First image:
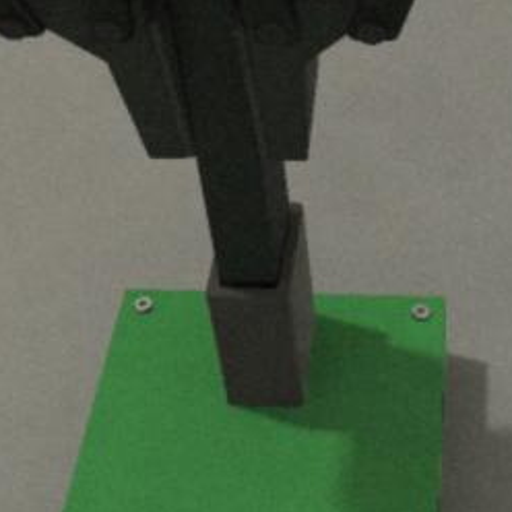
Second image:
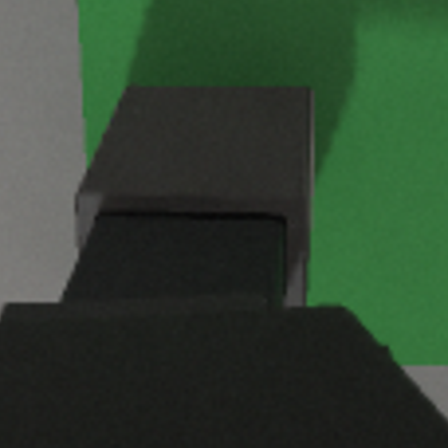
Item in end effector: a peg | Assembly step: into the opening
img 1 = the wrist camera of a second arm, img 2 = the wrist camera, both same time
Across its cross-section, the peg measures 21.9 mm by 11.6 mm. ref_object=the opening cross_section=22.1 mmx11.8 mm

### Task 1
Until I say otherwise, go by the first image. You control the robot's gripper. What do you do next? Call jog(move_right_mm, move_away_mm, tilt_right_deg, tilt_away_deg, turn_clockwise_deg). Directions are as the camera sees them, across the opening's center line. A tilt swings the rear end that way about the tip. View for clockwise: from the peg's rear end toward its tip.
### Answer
jog(0.0, 0.0, 0, 0, 0)
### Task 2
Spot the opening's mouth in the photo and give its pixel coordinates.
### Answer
[255, 247]
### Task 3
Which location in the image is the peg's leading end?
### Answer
[255, 240]
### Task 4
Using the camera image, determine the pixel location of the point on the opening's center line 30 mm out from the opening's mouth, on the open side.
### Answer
[238, 133]
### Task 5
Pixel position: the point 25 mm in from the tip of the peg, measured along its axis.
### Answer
[240, 146]
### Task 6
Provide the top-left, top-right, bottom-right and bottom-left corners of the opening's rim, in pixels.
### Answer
[234, 207], [291, 208], [278, 289], [217, 287]
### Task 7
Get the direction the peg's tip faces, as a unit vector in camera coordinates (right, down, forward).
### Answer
[0.03, 0.71, 0.70]
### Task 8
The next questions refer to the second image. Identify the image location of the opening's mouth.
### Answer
[191, 257]
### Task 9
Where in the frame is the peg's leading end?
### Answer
[189, 264]
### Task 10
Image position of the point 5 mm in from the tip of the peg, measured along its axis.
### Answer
[183, 285]
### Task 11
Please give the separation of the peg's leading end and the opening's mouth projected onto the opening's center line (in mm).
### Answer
1.8
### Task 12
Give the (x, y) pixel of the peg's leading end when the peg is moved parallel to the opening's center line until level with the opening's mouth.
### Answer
[191, 256]
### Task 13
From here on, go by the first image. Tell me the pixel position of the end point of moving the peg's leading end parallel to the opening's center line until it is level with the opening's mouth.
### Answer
[255, 247]
